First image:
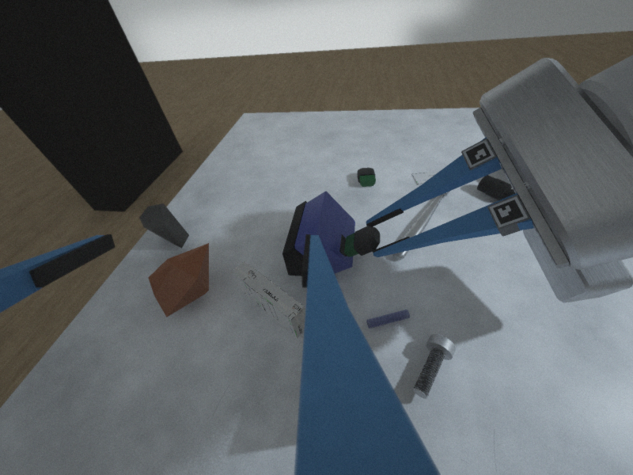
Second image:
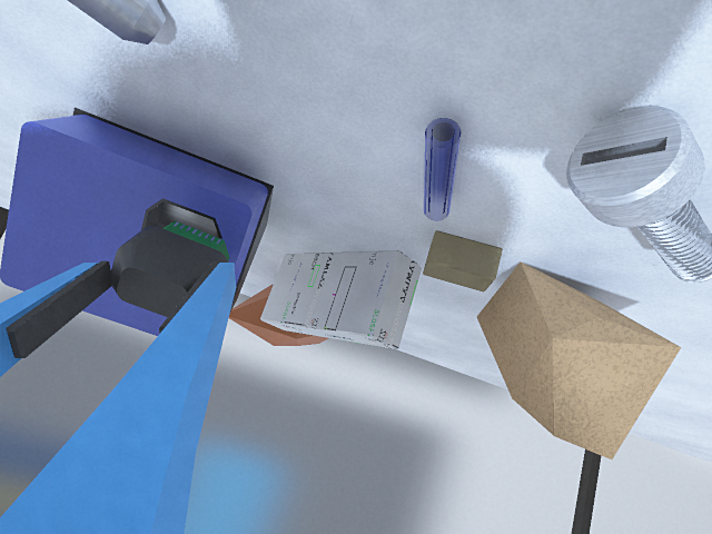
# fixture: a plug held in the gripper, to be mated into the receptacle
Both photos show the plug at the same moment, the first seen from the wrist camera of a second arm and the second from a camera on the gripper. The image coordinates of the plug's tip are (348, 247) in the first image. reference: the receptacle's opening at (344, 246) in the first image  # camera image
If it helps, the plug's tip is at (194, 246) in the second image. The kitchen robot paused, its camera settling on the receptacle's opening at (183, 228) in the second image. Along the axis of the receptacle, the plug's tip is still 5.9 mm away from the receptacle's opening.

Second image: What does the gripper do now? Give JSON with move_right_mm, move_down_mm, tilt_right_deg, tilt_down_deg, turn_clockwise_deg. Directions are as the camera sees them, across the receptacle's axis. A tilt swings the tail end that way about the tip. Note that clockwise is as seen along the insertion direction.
{"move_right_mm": -4.6, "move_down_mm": -3.5, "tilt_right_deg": 0, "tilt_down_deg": -1, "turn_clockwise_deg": -2}

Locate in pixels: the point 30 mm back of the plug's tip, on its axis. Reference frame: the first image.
(376, 235)

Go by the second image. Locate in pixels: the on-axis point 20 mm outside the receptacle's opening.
(156, 251)

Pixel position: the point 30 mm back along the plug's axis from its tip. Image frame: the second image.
(153, 292)

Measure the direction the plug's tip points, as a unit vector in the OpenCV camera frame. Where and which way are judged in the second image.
[0.00, -0.38, 0.93]

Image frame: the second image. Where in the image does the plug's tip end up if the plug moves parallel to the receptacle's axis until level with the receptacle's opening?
(200, 240)

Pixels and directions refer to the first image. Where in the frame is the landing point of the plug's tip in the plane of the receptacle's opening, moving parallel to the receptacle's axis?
(343, 250)

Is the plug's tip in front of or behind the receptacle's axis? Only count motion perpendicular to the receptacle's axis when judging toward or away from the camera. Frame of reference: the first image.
in front
